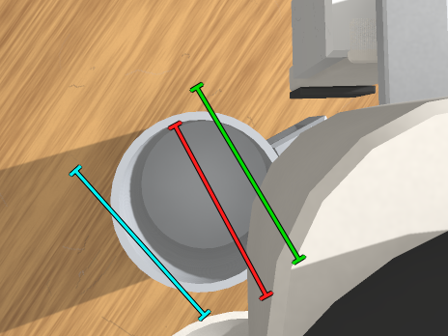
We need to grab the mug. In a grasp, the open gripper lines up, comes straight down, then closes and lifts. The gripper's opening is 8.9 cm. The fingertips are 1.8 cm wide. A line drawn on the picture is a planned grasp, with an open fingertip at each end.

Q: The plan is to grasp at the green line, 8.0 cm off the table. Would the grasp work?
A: Yes.
